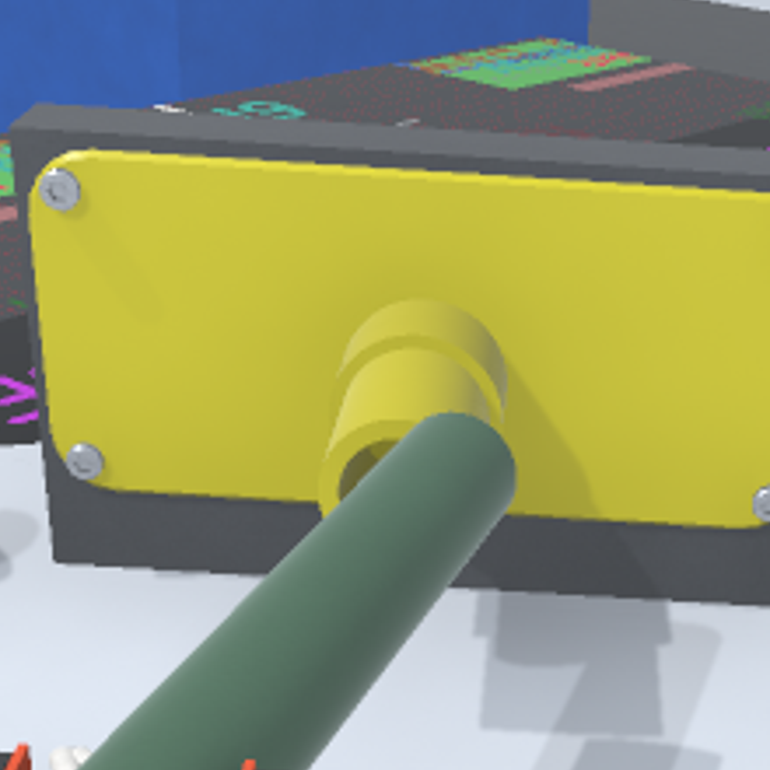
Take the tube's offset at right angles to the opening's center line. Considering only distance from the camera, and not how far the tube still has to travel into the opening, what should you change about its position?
Move it farther from the camera
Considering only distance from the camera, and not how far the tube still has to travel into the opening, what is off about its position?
It is too close to the camera
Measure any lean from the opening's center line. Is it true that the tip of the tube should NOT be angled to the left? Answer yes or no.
no
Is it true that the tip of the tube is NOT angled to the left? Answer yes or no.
yes
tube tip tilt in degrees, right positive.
14
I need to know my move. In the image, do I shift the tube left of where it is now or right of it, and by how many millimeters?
Left of it, 7.1 mm
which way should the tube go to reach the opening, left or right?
left
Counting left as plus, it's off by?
-7.1 mm
